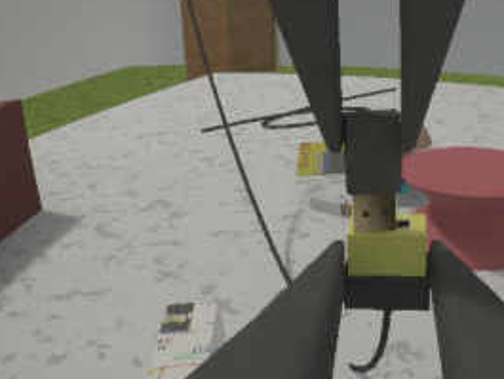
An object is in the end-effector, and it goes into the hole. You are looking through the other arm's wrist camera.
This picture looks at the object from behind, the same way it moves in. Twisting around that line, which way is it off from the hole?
Counterclockwise.

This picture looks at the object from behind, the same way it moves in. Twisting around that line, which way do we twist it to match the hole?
Clockwise.

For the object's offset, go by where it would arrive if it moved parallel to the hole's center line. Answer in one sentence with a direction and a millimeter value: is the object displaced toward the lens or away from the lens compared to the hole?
It is displaced 4.3 mm toward the lens.

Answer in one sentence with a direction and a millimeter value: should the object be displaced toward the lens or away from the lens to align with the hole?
It should be displaced 4.3 mm away from the lens.

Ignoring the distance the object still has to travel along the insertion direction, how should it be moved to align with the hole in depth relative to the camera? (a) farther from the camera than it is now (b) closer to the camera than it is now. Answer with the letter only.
a

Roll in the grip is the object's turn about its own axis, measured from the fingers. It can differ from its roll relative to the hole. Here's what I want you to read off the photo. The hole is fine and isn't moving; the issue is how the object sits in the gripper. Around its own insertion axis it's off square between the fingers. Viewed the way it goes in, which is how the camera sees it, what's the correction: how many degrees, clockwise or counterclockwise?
8 degrees clockwise

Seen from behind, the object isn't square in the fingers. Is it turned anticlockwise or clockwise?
anticlockwise

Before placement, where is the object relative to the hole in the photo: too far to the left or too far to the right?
It's too far to the left.

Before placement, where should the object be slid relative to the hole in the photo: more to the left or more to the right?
It should be slid more to the right.

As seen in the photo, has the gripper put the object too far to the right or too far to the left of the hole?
It has put it too far to the left.
